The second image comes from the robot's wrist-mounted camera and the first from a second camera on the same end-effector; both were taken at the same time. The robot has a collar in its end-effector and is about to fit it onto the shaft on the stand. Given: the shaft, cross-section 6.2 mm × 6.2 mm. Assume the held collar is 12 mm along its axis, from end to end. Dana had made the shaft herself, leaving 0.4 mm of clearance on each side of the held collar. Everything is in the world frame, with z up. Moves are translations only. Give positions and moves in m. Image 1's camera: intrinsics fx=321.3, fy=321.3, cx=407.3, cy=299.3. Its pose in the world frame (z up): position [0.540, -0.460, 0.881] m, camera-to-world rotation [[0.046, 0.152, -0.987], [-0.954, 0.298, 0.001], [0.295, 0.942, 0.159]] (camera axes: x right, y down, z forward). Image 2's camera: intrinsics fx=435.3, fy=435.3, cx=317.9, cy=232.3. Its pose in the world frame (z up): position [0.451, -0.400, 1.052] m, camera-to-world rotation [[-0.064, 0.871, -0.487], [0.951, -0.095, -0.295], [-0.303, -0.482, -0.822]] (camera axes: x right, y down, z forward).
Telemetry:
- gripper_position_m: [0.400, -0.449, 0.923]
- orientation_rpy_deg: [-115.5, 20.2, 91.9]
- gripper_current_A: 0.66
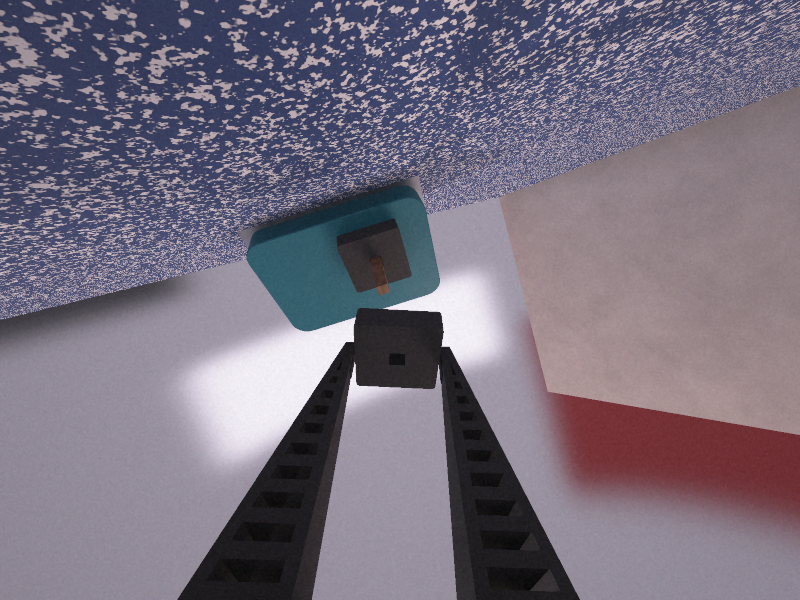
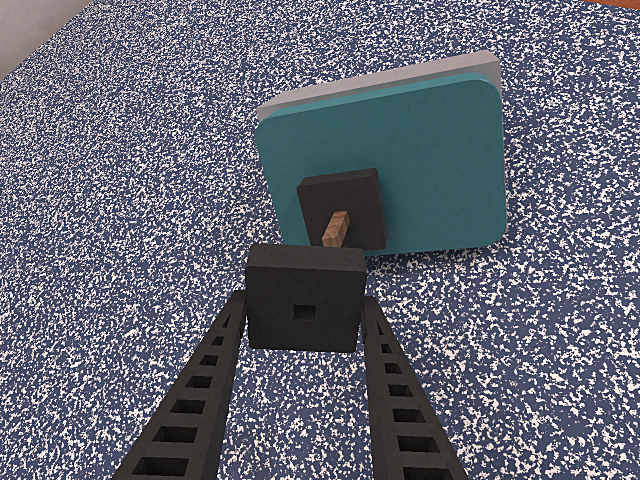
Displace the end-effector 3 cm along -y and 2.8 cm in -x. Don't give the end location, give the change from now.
[-0.028, -0.030, 0.000]
